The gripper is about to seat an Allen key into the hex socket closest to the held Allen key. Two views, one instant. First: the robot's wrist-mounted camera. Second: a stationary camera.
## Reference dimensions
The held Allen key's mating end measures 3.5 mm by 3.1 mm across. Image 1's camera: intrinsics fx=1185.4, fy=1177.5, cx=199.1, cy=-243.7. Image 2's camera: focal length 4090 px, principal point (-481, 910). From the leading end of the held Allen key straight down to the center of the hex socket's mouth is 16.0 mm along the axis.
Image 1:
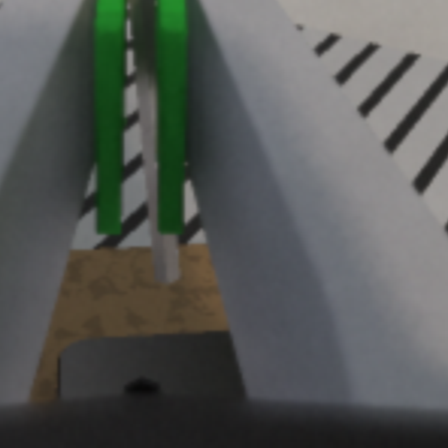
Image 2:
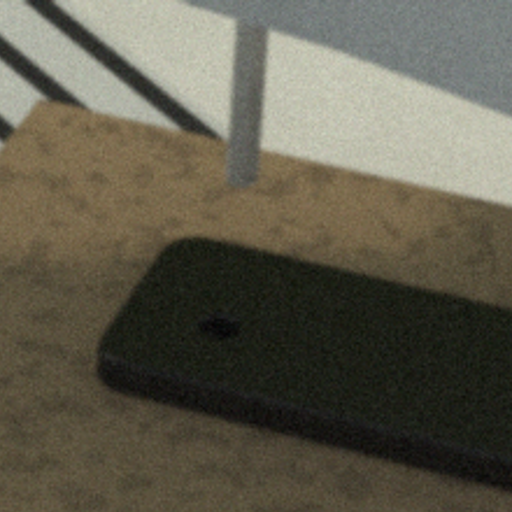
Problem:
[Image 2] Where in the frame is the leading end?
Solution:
(241, 180)
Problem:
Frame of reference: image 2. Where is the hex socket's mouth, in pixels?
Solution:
(221, 325)
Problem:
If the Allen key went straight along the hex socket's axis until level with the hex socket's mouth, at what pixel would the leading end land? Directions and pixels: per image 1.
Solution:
(166, 389)
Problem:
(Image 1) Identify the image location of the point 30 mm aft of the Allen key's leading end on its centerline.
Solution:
(146, 51)
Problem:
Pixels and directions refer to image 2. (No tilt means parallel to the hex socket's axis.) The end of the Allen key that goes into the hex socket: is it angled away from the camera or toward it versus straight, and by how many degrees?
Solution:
Away from the camera, 5°
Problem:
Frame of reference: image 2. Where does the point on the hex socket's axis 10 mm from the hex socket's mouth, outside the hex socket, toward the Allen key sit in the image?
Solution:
(229, 244)
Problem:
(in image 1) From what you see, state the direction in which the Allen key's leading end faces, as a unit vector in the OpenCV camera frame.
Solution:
[0.08, 0.97, 0.21]
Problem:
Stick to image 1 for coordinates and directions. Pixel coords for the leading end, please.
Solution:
(167, 276)
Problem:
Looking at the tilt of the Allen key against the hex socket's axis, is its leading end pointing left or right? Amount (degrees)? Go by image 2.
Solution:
Right, 1 degree
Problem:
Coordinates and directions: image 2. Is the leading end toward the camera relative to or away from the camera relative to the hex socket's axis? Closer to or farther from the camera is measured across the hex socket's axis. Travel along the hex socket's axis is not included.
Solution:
Away
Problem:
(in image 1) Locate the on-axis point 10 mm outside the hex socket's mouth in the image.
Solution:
(143, 321)
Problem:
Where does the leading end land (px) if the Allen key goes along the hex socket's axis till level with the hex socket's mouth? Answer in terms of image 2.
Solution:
(228, 310)
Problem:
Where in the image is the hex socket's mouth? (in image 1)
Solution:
(142, 392)
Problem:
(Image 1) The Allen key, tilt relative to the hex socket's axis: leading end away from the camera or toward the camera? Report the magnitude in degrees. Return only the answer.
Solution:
Away, 1 degree
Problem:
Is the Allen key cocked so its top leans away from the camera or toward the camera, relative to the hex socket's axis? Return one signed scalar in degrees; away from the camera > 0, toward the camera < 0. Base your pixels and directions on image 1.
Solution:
-1
